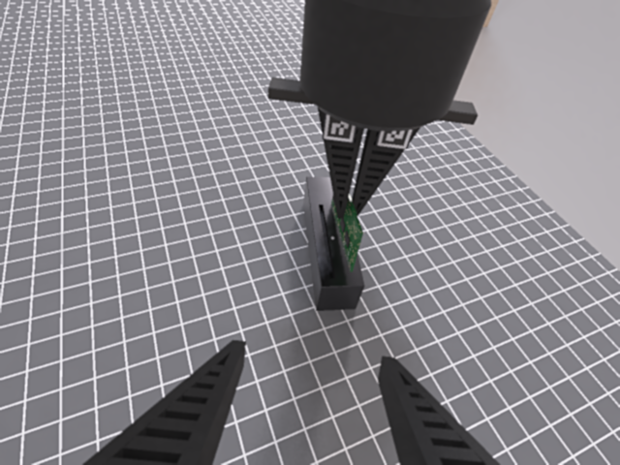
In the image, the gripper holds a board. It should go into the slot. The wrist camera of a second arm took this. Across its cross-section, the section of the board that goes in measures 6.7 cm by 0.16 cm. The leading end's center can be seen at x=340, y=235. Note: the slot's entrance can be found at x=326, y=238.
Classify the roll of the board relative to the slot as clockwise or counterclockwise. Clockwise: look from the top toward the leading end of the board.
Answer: counterclockwise
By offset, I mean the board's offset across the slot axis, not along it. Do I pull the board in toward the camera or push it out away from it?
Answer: Pull it in toward the camera, 3 mm.
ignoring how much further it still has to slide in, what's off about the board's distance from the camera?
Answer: it's too far
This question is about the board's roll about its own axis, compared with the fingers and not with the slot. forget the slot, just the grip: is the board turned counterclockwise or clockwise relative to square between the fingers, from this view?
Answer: counterclockwise
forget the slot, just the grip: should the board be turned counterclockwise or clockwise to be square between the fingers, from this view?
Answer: clockwise
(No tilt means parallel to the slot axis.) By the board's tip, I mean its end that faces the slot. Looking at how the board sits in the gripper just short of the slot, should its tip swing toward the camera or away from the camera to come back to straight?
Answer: Its tip should swing 5° away from the camera.
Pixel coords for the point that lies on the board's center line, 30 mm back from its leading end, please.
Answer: x=347, y=203
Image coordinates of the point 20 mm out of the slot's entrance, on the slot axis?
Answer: x=329, y=219
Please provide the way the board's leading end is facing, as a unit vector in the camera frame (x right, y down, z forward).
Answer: [-0.10, 0.69, 0.72]
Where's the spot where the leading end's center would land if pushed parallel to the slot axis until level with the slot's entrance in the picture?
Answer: x=340, y=238
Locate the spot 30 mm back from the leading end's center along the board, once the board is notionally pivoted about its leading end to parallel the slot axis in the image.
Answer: x=347, y=206
